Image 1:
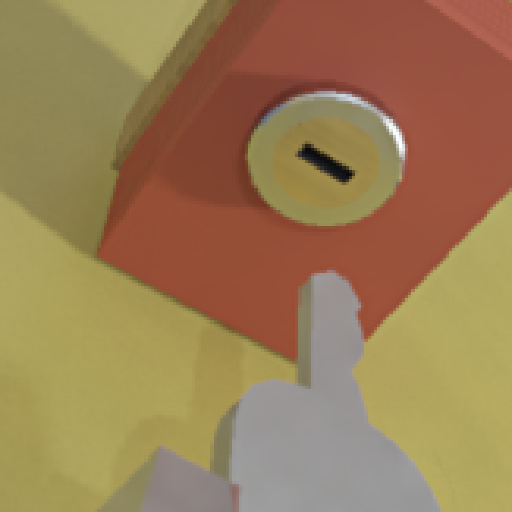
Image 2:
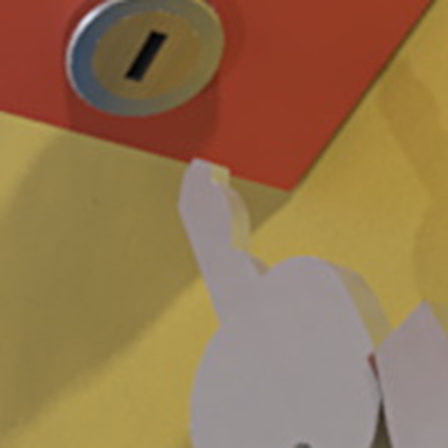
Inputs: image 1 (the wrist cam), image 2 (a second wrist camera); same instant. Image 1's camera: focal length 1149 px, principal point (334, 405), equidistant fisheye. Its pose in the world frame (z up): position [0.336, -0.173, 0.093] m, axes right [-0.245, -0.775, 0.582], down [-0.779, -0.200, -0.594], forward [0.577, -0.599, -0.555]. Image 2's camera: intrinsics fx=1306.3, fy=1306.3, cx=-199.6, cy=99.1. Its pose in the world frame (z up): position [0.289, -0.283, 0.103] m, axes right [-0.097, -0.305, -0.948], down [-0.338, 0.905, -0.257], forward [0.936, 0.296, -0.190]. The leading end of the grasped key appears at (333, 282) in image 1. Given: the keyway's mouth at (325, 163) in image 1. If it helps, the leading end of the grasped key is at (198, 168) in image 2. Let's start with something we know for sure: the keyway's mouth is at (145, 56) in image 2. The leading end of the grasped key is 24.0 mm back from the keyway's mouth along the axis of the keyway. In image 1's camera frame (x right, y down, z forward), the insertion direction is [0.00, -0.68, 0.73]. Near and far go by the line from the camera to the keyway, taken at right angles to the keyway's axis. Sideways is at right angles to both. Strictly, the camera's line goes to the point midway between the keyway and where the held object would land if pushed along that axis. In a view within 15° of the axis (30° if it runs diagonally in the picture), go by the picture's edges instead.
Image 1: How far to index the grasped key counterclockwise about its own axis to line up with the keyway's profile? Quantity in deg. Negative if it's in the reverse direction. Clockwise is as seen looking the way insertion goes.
3
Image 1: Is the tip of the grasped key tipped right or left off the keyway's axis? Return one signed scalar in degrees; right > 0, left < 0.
0
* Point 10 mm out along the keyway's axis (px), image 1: (325, 206)
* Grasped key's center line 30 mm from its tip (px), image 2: (277, 370)
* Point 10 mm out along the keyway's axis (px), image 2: (163, 102)
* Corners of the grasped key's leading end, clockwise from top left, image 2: (195, 158), (212, 164), (201, 178), (184, 172)
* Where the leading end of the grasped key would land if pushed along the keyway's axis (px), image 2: (151, 49)
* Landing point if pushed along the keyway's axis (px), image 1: (332, 169)
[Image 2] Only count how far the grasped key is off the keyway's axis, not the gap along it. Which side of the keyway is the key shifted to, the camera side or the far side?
The camera side, 0.8 mm.
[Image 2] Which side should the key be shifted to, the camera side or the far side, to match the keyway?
The far side, 0.8 mm.
